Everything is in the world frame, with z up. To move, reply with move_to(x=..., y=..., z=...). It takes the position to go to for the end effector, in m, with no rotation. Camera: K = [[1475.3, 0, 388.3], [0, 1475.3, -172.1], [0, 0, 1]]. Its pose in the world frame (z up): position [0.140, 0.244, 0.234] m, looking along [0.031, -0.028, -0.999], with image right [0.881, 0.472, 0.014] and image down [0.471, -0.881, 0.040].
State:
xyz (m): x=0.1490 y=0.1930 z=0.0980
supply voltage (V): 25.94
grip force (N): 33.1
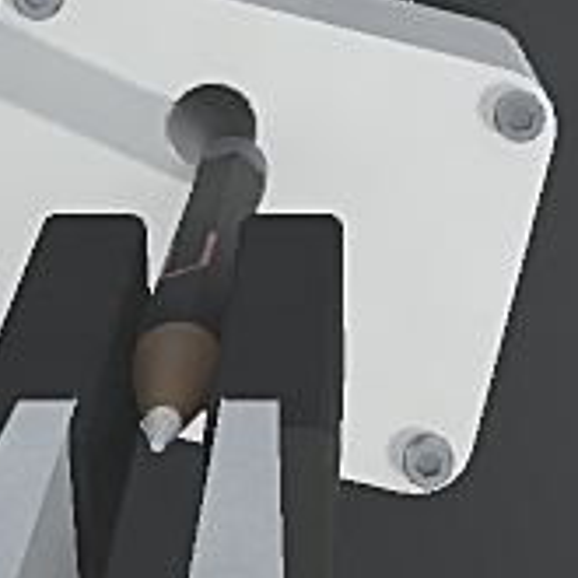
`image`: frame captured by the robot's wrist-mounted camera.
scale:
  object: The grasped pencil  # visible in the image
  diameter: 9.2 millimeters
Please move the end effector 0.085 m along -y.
move_to(x=0.1490, y=0.1080, z=0.0980)
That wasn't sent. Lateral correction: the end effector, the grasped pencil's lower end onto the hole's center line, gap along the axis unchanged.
move_to(x=0.1438, y=0.1962, z=0.0980)
